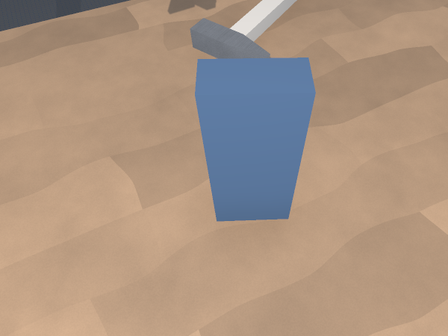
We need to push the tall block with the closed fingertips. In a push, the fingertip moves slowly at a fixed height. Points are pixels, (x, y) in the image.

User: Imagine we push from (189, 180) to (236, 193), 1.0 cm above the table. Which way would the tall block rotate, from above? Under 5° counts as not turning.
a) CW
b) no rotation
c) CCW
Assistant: b
